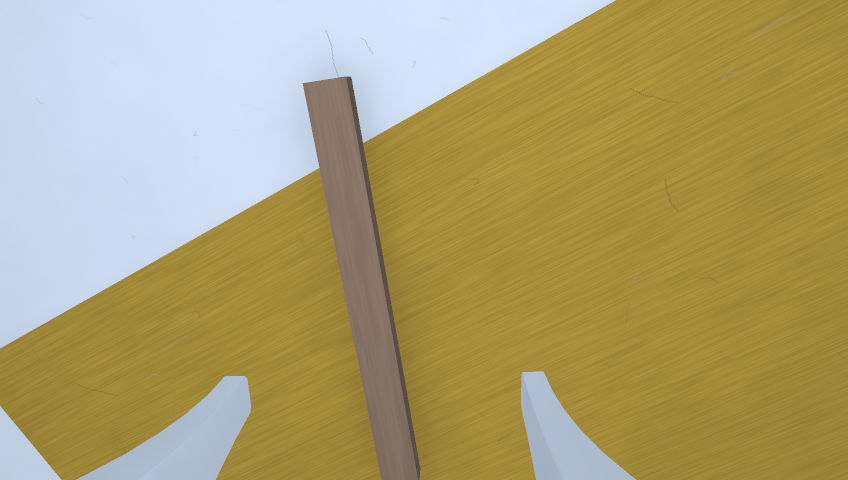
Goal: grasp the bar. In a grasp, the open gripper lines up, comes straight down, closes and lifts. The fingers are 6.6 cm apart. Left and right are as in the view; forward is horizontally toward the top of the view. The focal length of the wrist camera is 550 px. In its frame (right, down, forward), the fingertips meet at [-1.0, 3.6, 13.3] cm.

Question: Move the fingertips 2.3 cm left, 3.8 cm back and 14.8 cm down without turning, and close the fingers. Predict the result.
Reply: It's held firmly, and lifts cleanly.

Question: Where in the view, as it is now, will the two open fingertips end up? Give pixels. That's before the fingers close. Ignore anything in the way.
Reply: [308, 305] and [435, 302]

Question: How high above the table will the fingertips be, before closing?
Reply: 0.6 cm

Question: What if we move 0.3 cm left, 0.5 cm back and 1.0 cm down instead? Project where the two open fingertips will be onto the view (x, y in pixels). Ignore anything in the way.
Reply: [251, 389] and [502, 385]

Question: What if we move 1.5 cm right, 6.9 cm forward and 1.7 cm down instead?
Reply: [311, 98] and [590, 87]

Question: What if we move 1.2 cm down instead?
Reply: [264, 368] and [515, 364]
